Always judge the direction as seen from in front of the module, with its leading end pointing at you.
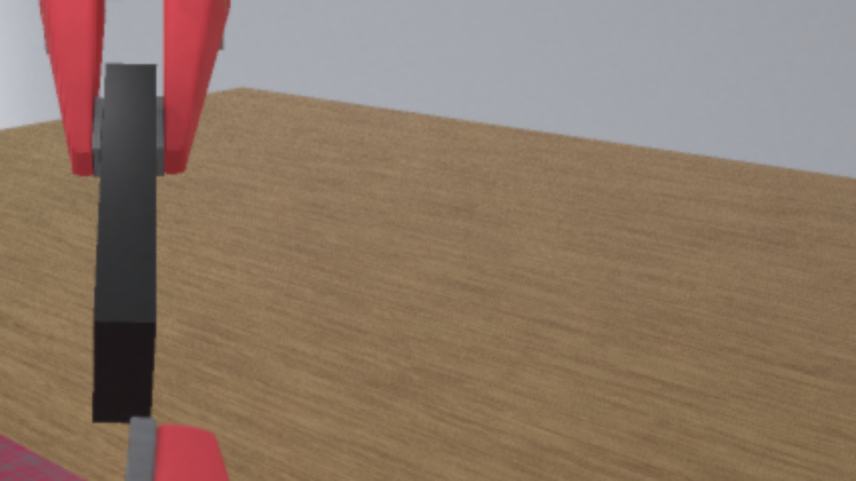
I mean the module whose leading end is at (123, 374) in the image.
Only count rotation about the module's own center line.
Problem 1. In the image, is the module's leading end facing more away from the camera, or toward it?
Toward
